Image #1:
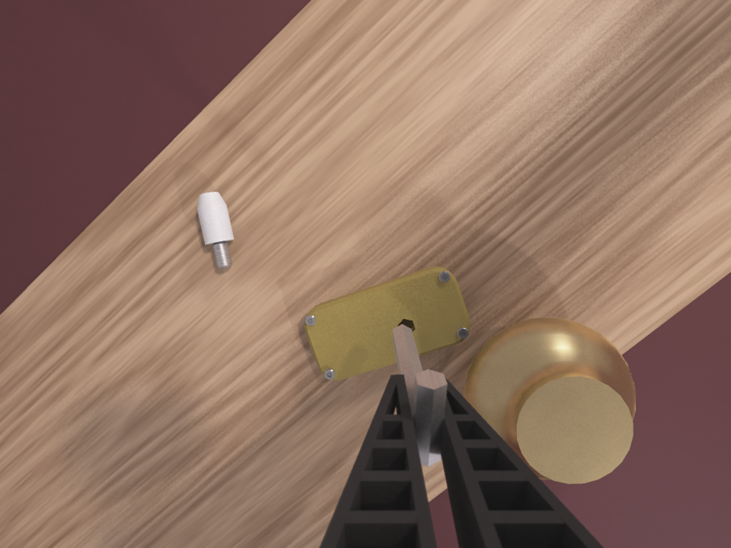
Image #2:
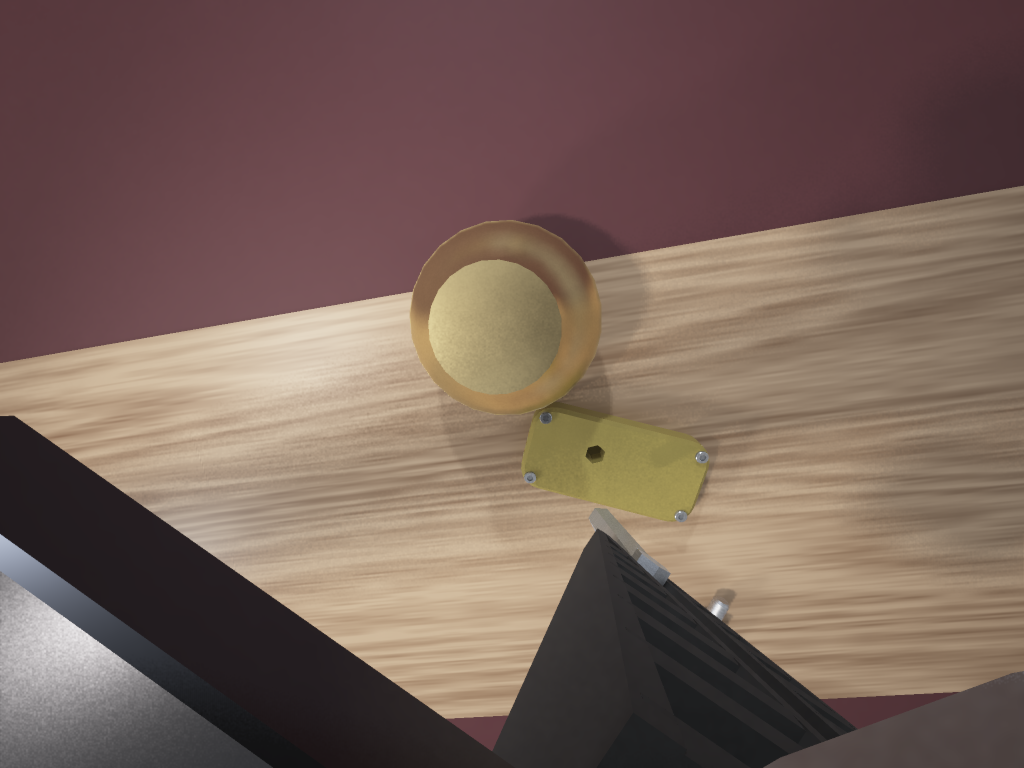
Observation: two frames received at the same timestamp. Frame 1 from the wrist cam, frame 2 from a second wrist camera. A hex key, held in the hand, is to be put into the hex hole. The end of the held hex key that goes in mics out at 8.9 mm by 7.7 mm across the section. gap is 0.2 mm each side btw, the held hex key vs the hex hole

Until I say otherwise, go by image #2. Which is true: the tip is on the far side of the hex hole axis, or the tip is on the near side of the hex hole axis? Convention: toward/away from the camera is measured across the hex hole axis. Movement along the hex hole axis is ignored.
far side

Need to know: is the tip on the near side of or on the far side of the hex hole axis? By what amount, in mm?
far side, 7.2 mm

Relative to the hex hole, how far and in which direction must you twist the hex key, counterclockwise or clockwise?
Twist it 20° counterclockwise.

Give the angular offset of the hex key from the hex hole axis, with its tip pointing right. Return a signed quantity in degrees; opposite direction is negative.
-7

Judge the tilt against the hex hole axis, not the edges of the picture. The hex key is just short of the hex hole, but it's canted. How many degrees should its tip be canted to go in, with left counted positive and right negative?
-7°

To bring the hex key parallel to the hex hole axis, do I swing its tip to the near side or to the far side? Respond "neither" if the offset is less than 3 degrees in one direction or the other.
near side

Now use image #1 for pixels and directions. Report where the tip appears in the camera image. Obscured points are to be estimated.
(401, 333)

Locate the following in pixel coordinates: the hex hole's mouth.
(406, 327)

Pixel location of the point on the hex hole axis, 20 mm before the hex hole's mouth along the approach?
(406, 337)

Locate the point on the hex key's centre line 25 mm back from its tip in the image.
(409, 368)

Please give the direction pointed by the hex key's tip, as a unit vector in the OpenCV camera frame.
[-0.04, -0.38, 0.93]

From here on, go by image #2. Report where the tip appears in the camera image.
(600, 518)

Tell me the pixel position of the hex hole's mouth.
(595, 454)

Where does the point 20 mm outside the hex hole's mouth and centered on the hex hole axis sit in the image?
(599, 472)

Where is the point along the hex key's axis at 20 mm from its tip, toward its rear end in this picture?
(610, 532)

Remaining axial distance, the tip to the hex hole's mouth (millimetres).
43.8 mm

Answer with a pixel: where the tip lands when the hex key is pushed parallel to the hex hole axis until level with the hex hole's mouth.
(590, 470)

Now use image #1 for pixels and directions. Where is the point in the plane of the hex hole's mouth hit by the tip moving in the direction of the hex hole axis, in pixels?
(401, 312)
